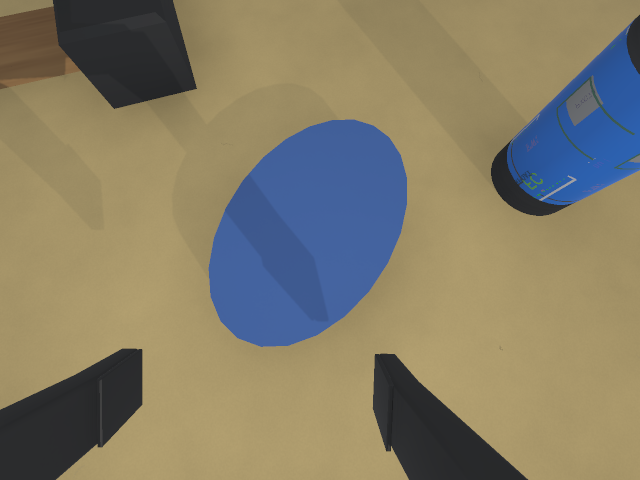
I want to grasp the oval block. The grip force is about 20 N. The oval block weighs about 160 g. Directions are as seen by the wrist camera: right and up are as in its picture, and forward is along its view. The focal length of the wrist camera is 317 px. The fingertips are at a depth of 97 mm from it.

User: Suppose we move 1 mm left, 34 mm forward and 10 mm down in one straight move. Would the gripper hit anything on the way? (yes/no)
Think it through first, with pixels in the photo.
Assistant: Path of the gripper's tip: (259, 378) to (272, 367)
Height above the table: 49 mm to 13 mm
Nothing is in the way.
Answer: no

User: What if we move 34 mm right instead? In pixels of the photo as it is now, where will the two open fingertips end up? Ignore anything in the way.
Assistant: (256, 376) and (485, 381)

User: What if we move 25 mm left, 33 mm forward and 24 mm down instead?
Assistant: (128, 399) and (299, 402)
